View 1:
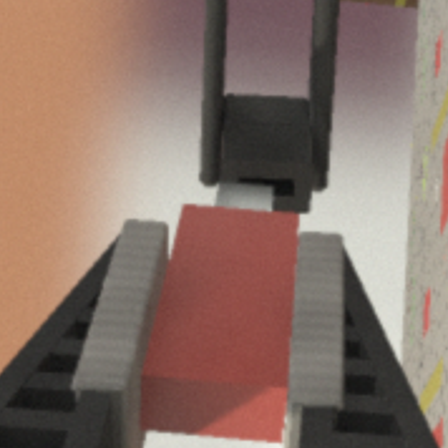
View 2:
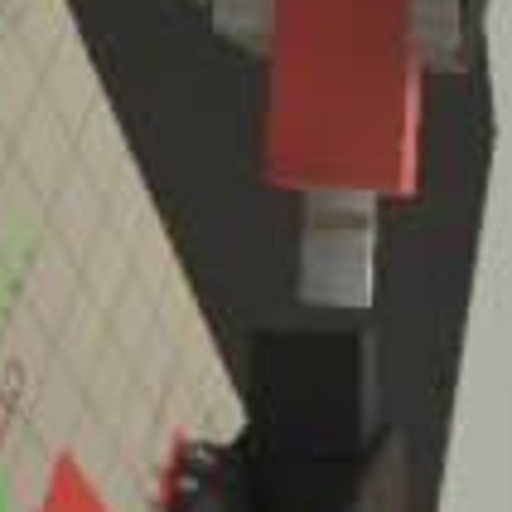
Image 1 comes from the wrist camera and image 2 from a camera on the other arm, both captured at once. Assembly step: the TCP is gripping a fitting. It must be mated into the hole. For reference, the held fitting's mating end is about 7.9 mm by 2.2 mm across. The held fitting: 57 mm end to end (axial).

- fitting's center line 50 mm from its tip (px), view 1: [217, 375]
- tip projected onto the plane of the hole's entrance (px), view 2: [335, 329]
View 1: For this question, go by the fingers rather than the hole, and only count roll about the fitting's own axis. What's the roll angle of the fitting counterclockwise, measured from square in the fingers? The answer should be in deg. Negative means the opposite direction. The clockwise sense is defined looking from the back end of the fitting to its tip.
-1
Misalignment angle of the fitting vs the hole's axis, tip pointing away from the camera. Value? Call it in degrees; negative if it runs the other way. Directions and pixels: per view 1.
-1
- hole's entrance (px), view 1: [265, 186]
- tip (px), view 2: [335, 305]
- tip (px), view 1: [245, 190]
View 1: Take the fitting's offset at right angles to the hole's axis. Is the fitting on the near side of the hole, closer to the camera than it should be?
Yes
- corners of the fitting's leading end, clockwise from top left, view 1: [219, 181], [273, 186], [272, 200], [218, 195]
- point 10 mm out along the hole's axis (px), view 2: [311, 244]
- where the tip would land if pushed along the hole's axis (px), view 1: [245, 182]
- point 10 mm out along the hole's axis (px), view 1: [266, 215]
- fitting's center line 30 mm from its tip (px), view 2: [348, 47]
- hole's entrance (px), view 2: [311, 329]
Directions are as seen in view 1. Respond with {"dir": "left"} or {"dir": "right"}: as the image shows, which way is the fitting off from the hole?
{"dir": "left"}
